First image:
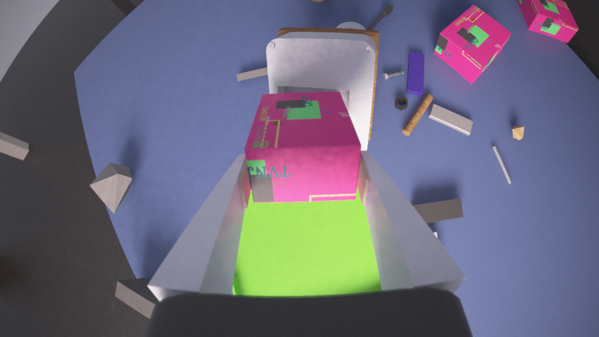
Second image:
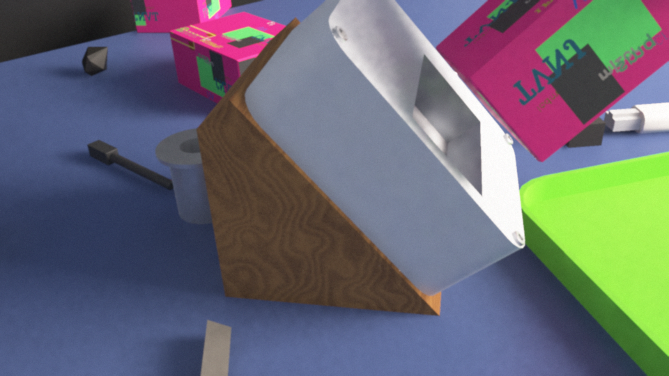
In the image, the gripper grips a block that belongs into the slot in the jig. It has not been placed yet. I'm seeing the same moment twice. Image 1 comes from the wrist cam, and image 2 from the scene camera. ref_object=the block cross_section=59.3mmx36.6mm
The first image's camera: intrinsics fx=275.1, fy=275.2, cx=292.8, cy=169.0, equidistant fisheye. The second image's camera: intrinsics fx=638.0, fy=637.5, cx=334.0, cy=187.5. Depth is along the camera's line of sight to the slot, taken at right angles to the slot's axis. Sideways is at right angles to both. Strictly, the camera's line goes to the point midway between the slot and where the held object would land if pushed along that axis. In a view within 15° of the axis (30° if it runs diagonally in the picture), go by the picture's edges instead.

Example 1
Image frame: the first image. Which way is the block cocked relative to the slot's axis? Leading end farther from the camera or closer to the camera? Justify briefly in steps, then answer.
Leading end at (301, 113)
50 mm back along its center line: (302, 144)
If it were straight, that would be at (282, 145)
The difference has a component of 9.3 px closer to the camera
At about 1.27 px/mm, that's 9.3 / 1.27 = 7.3 mm
Its tail end leans asin(7.3 / 50) = 8° that way, so its leading end points farther from the camera
Answer: Farther

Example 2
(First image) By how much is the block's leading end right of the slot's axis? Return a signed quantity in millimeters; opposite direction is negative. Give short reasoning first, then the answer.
Leading end at (301, 113), slot at (312, 108)
Gap along the axis ≈ 14.7 mm
Pushed straight in, it lands at (306, 106)
Its miss has a component of 6.7 px left
Scale that way ≈ 1.19 px/mm
Offset = 6.7 / 1.19 = 5.6 mm
Answer: -5.6

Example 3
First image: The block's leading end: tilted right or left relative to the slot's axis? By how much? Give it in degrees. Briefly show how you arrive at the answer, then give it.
Leading end at (301, 113)
50 mm back along its center line: (302, 144)
If it were straight, that would be at (282, 145)
The difference has a component of 17.5 px right
At about 1.56 px/mm, that's 17.5 / 1.56 = 11.2 mm
Its tail end leans asin(11.2 / 50) = 13° that way, so its leading end points left
Answer: Left, 13°

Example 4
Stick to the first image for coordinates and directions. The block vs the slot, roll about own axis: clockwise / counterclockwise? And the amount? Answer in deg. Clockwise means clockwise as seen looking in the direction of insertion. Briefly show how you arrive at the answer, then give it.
Across its leading end, its midline runs from (265, 115) to (337, 112)
Matched to the slot, that would run from (265, 115) to (337, 113)
So it's rolled about 0°
Answer: 0°
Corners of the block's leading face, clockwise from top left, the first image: (263, 94), (338, 92), (337, 132), (267, 134)
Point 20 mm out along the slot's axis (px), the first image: (307, 118)
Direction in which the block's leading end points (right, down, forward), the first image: [0.01, -0.57, 0.82]
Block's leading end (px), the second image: (482, 100)
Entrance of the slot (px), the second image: (450, 119)
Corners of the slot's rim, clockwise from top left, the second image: (424, 53), (480, 121), (482, 197), (412, 117)
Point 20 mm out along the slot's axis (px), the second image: (496, 88)
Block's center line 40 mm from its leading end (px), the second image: (576, 19)
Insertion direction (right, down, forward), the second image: [-0.72, 0.51, 0.47]
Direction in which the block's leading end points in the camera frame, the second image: [-0.73, 0.64, 0.23]
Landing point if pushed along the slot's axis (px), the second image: (448, 123)
